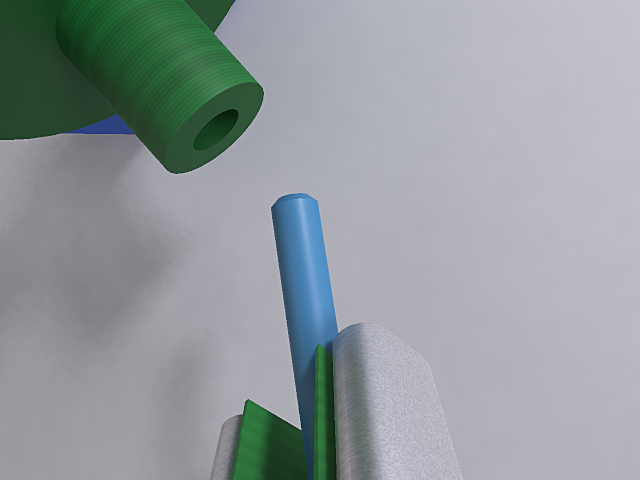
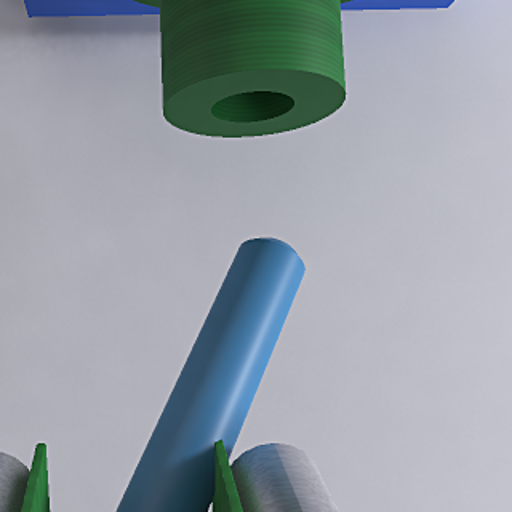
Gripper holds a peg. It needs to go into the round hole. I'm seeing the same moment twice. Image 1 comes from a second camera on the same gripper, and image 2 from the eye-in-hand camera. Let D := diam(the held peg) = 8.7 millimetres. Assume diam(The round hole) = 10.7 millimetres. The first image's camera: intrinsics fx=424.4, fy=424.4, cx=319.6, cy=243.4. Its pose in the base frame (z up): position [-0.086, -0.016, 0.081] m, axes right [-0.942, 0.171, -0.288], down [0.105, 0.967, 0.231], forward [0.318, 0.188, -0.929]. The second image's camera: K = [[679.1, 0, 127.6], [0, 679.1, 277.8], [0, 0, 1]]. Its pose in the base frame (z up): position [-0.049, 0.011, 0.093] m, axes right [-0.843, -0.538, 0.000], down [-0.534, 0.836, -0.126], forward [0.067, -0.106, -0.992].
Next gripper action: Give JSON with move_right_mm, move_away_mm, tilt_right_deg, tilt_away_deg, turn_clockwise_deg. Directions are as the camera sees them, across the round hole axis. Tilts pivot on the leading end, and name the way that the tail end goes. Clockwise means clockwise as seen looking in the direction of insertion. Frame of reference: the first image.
{"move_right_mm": -2.3, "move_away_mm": 0.1, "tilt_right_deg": 33, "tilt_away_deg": 10, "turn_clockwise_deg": 0}
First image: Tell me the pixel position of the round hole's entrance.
(216, 130)
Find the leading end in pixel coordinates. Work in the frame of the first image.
(293, 198)
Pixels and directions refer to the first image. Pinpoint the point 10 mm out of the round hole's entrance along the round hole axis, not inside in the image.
(252, 170)
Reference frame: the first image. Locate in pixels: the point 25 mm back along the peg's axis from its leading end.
(313, 334)
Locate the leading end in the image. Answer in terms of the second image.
(275, 252)
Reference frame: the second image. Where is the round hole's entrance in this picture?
(252, 107)
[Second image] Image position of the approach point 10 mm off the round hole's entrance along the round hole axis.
(255, 182)
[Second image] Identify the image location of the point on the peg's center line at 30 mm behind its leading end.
(181, 466)
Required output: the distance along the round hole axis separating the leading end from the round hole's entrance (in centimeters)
1.9 cm
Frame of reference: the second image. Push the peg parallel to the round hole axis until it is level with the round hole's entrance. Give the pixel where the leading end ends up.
(267, 109)
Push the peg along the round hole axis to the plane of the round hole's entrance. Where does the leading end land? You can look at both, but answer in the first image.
(225, 122)
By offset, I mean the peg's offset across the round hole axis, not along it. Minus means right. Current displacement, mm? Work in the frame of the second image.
-2 mm
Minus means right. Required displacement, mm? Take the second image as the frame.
2 mm
